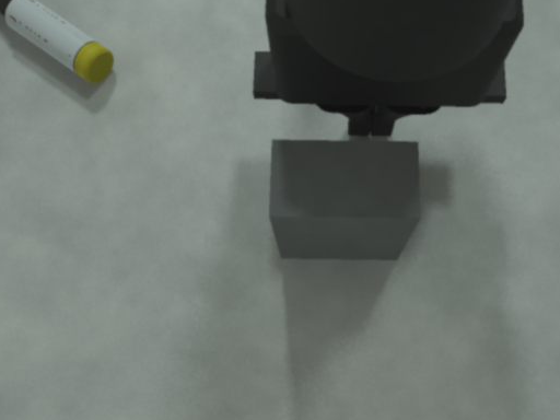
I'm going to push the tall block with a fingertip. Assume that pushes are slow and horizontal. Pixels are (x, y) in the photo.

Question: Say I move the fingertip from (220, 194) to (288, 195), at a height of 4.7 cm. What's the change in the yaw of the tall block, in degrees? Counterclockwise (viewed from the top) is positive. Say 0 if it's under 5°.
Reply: 0
